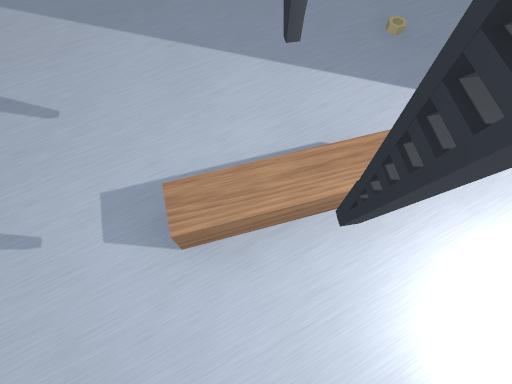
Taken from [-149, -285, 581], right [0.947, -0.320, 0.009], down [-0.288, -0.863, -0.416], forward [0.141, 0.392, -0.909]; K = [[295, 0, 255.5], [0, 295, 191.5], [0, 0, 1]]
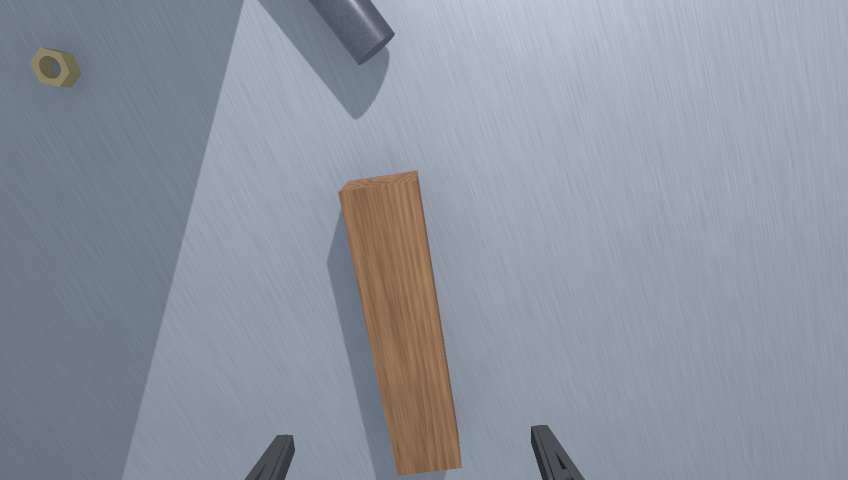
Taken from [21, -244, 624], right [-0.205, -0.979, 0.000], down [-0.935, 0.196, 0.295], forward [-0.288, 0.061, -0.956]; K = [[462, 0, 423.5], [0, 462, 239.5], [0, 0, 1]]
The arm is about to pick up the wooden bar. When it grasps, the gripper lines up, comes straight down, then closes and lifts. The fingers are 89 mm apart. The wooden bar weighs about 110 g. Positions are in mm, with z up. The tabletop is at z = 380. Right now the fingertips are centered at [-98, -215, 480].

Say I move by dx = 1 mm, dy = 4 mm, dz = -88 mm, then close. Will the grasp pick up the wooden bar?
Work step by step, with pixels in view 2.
Open fingertips: [328, 328] and [487, 322]
Their height above the table: 11 mm
Way in: clear.
The fingers overlap it by 20 mm from their tips.
Width at the pads: 37 mm
Once gripped, the pads press on it about 5° from head-on.
Weight: about 110 g
Center of mass: [407, 329], 0 mm horizontally from the middle of where it's gripped
The pads can hold that.
Answer: Yes.

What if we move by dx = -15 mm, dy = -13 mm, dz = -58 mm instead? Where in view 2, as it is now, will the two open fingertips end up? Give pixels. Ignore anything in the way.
[357, 379] and [534, 372]

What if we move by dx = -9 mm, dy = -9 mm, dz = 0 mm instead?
[323, 457] and [557, 448]
